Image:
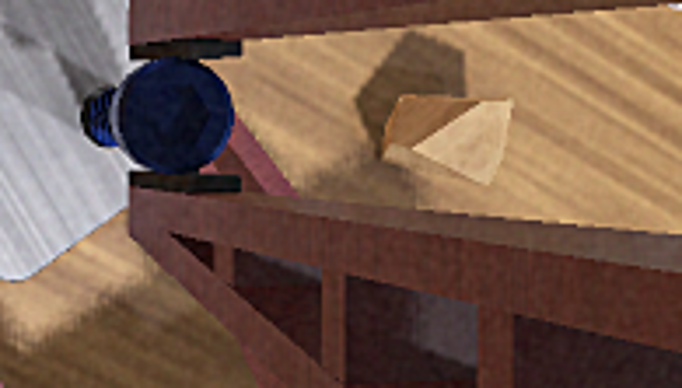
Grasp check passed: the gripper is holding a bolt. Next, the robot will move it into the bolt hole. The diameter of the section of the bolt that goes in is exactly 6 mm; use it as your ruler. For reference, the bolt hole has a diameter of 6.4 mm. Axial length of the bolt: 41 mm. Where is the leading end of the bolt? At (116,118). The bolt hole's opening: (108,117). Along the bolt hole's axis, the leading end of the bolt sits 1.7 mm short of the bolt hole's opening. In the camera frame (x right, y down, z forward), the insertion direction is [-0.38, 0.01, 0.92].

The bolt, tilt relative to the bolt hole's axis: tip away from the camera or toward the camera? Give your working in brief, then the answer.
If it were straight, the bolt would be seen about 25° from end-on
It's seen about 7° from end-on
Its tail end leans 25 - 7 = 18° toward the camera, so its tip points away from the camera
=> Away

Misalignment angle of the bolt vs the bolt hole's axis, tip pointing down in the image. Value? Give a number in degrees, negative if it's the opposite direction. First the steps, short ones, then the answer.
Tip at (116,118)
30 mm back along its center line: (157,116)
If it were straight, that would be at (264,119)
The difference has a component of 2.1 px up in the image
At about 11.76 px/mm, that's 2.1 / 11.76 = 0.2 mm
Its tail end leans asin(0.2 / 30) = 0° that way
=> 0

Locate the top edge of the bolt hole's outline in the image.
(109,85)

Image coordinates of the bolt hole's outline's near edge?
(80,116)

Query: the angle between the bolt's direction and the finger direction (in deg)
12°

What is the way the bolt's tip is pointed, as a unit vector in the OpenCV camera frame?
[-0.07, 0.02, 1.00]

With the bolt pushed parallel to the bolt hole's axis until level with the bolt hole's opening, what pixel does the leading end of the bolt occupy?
(109,117)
